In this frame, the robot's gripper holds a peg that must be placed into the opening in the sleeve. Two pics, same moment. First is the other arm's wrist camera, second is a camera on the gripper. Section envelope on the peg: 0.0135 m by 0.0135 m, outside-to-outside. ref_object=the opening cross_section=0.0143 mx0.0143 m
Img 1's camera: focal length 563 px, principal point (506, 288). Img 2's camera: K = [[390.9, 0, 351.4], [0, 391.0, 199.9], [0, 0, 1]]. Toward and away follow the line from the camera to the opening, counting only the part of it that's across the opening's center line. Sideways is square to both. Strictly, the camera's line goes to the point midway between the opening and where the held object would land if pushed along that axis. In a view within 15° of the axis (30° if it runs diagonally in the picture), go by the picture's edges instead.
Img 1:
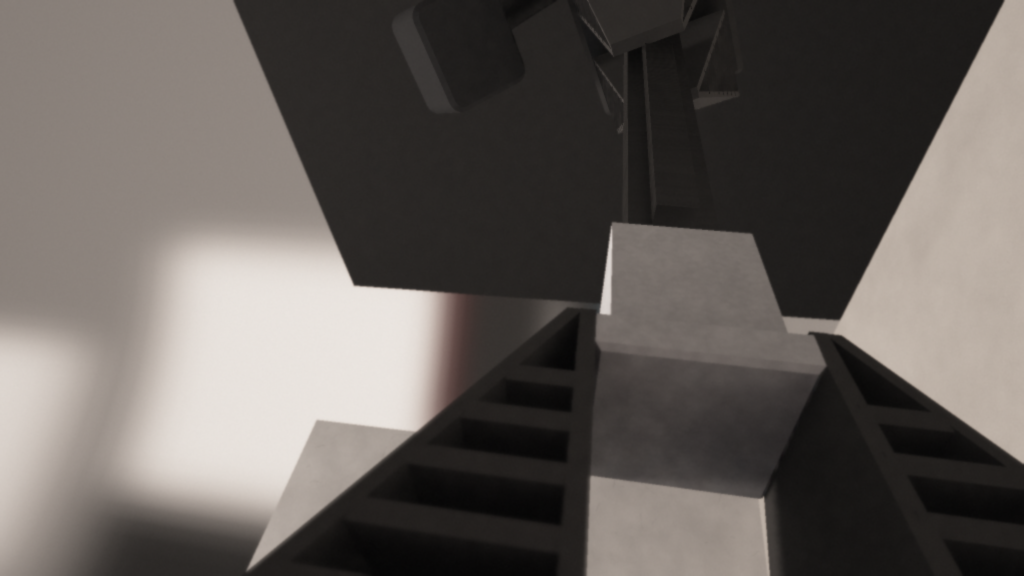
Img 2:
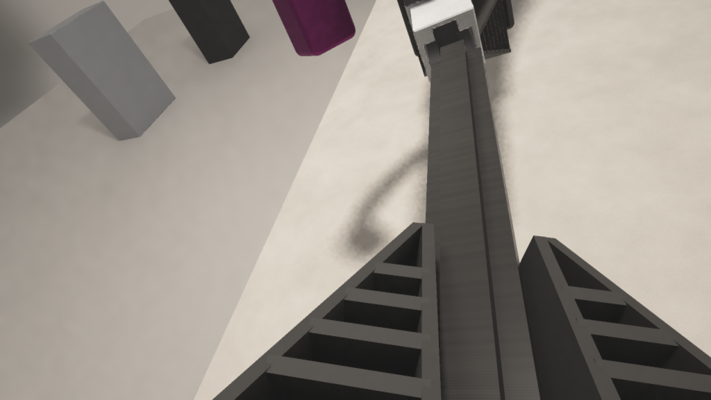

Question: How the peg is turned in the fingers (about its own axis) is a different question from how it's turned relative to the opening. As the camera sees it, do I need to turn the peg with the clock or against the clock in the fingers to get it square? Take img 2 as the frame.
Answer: with

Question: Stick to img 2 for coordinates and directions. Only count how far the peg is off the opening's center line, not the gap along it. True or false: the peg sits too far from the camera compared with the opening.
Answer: True

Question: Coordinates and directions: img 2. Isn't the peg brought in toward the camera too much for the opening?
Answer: No

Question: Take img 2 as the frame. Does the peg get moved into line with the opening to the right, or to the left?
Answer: left

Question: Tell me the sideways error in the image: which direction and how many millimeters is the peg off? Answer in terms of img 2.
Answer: Right, 1 mm

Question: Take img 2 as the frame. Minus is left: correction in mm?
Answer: -1 mm

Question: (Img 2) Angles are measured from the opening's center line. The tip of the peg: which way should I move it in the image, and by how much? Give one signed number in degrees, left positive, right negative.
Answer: 6°
